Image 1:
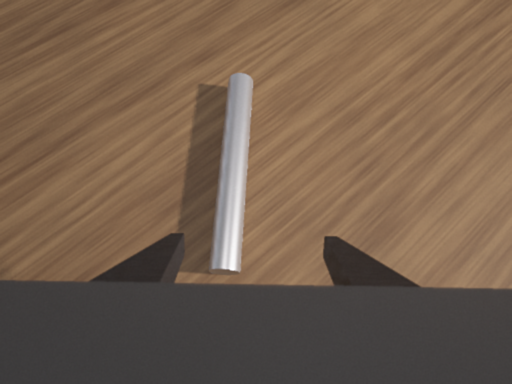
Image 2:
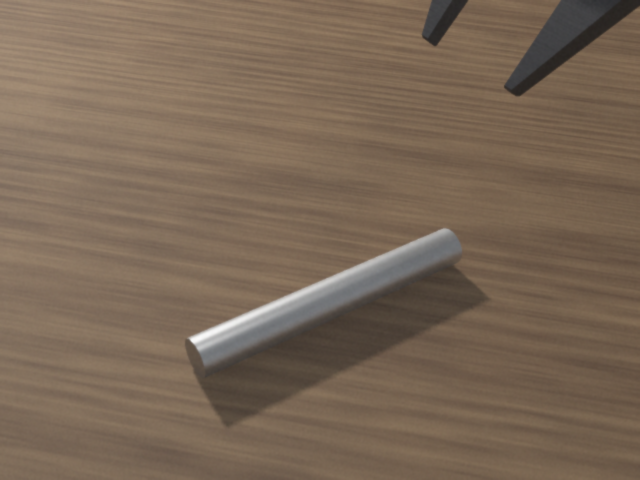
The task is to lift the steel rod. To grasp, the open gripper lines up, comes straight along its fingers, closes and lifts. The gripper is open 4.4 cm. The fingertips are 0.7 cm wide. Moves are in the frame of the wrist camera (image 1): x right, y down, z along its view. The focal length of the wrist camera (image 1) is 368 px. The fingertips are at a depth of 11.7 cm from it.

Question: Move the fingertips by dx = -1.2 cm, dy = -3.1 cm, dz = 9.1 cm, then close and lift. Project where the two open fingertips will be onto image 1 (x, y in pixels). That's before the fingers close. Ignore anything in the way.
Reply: (195, 166) and (273, 168)

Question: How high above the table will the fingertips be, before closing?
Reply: 1.8 cm

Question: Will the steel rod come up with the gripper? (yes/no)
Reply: no

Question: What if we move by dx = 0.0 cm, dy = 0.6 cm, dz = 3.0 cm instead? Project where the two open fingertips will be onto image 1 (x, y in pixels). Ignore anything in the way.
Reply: (199, 248) and (309, 250)

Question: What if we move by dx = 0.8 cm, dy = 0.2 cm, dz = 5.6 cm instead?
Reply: (225, 230) and (318, 231)

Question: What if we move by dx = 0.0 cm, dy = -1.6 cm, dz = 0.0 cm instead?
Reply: (184, 192) and (323, 195)

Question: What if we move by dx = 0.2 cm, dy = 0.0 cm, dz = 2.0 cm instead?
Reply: (200, 235) and (319, 238)
